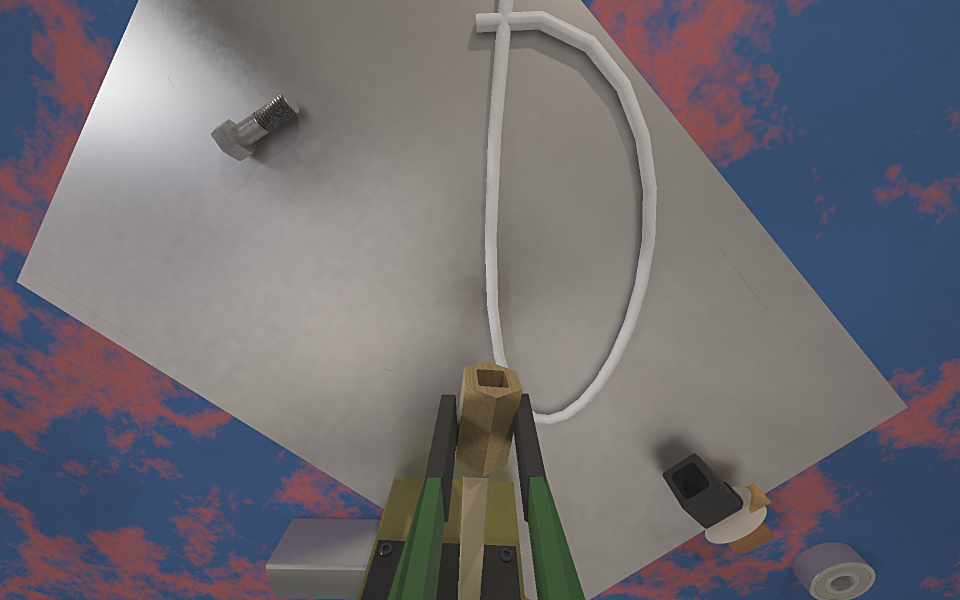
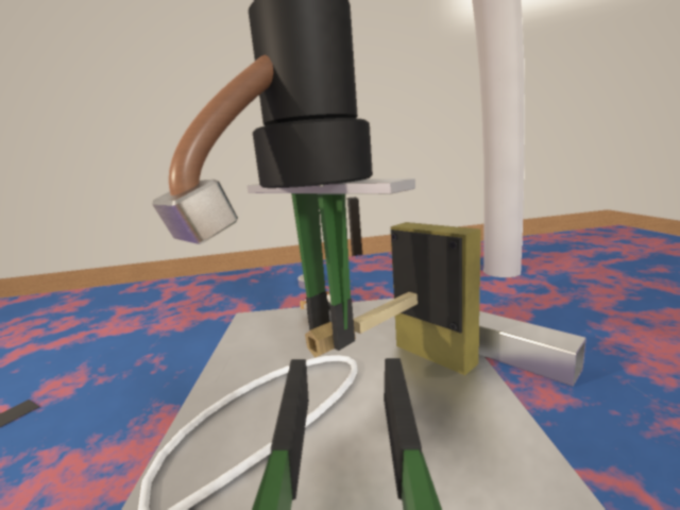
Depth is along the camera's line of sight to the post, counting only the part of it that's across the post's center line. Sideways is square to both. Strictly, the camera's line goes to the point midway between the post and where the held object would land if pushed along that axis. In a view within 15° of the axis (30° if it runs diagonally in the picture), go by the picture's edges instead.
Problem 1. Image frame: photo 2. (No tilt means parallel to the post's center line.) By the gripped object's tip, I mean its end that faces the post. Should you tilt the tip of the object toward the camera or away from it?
away
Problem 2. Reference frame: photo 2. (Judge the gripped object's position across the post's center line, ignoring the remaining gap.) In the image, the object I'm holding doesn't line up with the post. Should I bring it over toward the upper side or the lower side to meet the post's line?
lower
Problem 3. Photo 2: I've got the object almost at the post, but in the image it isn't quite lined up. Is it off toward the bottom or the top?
top
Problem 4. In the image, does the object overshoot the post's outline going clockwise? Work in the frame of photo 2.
No.
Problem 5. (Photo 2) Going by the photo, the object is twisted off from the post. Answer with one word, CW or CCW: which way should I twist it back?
CW
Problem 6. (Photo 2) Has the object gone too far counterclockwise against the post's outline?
Yes
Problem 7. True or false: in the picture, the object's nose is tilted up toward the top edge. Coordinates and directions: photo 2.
False
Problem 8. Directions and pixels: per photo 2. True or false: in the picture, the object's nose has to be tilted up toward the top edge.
True
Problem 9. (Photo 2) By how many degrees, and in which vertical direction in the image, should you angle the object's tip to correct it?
2.4° up
